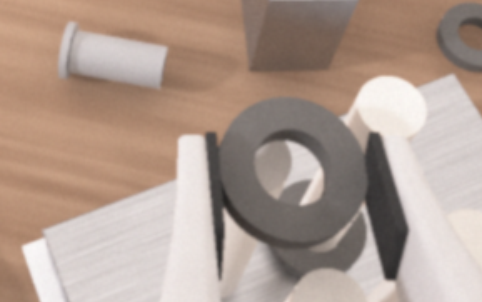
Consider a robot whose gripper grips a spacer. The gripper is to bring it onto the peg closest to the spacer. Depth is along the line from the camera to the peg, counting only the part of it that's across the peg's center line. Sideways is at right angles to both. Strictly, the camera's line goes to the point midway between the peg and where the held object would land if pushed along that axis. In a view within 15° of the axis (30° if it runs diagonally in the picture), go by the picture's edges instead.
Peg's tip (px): [256, 158]
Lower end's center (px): [286, 176]
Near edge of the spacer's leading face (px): [260, 242]
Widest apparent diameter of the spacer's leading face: 150 px
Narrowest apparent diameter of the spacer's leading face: 134 px
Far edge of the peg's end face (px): [268, 129]
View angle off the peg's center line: 24°
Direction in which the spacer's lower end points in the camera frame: [-0.10, 0.48, 0.87]
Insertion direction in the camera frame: [-0.03, 0.51, 0.86]
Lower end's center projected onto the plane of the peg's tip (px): [282, 185]

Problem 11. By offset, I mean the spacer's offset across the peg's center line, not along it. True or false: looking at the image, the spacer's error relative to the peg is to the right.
True

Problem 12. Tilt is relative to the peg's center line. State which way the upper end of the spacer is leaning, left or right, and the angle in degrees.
Right, 5 degrees

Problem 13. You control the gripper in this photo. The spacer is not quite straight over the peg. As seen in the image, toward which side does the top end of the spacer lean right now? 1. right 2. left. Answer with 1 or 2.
1

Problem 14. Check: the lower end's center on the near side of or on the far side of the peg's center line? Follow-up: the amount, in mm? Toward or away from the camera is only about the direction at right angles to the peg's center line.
2 mm to the near side

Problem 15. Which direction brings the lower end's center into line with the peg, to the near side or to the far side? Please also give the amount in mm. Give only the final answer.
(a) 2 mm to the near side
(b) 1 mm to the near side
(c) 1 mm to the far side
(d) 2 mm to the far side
d
